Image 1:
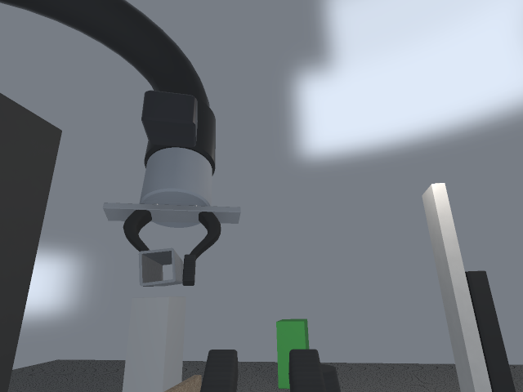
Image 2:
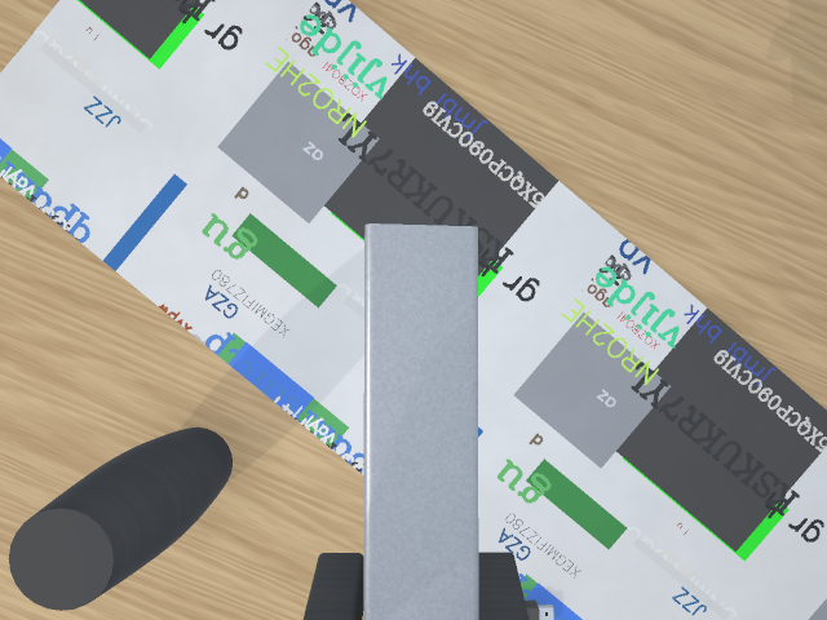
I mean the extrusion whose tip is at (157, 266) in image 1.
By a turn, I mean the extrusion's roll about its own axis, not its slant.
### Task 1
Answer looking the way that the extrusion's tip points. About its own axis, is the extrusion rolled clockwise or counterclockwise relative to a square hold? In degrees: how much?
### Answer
clockwise, 7°

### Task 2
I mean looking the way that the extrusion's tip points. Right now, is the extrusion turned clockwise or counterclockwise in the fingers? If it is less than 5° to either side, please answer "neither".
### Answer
clockwise

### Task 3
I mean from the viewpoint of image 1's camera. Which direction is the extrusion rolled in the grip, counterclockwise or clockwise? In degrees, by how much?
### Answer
counterclockwise, 7°

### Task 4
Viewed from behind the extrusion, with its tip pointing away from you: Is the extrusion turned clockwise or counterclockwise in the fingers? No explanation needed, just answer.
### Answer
clockwise
